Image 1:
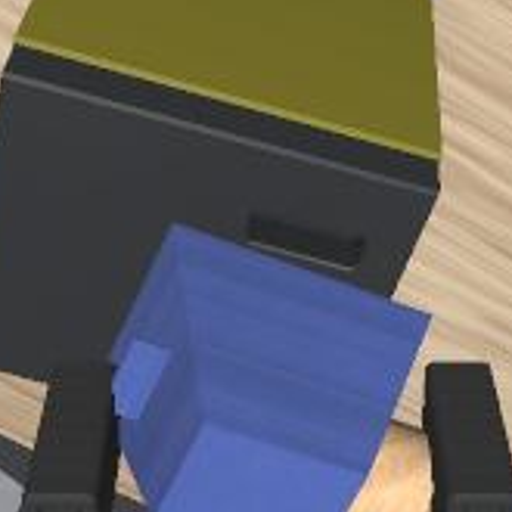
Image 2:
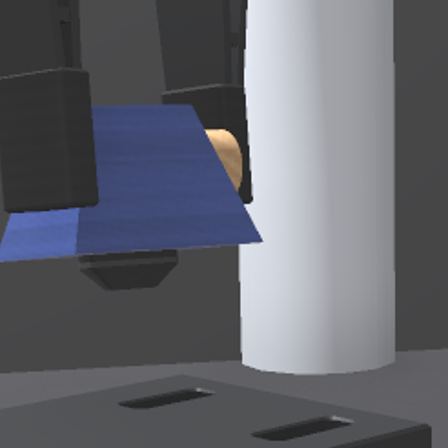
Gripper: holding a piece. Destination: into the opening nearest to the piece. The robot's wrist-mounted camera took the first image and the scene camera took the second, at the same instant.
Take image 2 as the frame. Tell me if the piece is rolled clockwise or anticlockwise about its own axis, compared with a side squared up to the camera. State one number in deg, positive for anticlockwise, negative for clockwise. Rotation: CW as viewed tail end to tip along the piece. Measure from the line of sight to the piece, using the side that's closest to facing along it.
+31

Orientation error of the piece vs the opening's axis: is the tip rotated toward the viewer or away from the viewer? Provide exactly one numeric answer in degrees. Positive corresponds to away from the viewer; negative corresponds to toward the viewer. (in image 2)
-8

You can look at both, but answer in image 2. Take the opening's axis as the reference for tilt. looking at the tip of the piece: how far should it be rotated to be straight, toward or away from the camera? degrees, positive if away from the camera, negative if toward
+8°

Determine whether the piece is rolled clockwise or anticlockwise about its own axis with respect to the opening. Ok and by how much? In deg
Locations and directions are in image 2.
7° clockwise

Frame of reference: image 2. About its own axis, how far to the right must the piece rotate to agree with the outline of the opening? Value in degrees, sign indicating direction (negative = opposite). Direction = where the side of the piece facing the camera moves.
+7

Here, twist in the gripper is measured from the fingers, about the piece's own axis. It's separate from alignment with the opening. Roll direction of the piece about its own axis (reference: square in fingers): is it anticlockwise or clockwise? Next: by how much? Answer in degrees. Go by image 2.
23° clockwise

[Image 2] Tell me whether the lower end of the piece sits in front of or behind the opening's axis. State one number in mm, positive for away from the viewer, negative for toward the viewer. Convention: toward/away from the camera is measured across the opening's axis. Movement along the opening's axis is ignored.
-1.8

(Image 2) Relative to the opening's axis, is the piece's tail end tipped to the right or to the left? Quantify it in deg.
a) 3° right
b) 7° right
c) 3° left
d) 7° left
c
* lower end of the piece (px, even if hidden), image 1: (261, 319)
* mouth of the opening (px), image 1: (305, 240)
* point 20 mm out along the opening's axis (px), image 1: (296, 355)
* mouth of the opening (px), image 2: (168, 398)
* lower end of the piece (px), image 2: (131, 289)
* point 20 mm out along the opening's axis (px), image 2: (164, 271)
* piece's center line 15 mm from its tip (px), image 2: (123, 190)
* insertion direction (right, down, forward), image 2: [0.02, 0.98, 0.22]
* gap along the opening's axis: 17.7 mm
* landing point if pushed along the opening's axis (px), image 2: (135, 401)
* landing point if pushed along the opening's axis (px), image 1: (273, 220)
